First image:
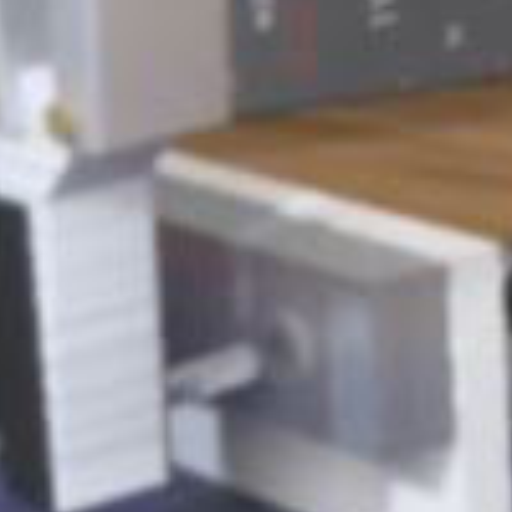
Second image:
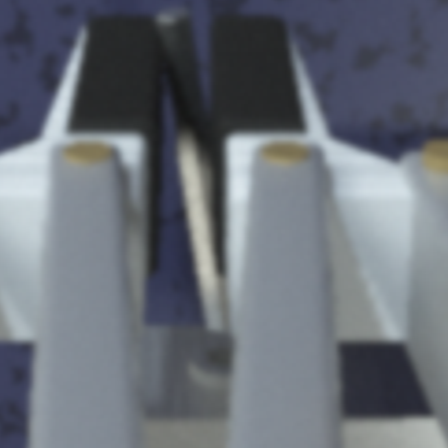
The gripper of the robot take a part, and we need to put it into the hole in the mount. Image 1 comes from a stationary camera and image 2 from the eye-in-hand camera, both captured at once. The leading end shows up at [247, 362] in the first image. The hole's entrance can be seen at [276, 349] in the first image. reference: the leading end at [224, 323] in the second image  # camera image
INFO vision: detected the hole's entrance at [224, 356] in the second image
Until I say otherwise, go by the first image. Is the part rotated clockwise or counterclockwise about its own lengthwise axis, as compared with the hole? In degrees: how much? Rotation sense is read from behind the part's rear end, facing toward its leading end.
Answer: Unclear from this view: somewhere between 12° clockwise and 18° counterclockwise. A closer look or another angle would help.
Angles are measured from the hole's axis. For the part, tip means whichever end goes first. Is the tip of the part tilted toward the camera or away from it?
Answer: away
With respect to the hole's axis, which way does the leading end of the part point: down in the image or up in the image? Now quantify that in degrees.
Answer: 3° up
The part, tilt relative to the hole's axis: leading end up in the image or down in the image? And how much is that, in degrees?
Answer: 3° up
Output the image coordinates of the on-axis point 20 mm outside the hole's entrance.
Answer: [137, 387]
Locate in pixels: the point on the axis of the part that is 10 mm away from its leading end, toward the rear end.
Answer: [186, 384]
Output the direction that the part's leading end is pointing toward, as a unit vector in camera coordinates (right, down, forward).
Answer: [0.79, -0.20, 0.58]
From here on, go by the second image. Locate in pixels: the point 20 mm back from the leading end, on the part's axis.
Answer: [200, 181]
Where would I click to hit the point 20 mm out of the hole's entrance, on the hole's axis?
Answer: [225, 213]
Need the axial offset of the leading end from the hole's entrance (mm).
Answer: 4.3
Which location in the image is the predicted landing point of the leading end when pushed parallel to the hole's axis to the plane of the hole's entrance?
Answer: [224, 353]
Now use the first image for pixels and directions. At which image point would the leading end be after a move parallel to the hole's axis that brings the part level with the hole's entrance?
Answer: [277, 354]
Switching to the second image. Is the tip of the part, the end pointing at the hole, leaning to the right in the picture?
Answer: Yes
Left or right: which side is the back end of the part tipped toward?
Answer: Left
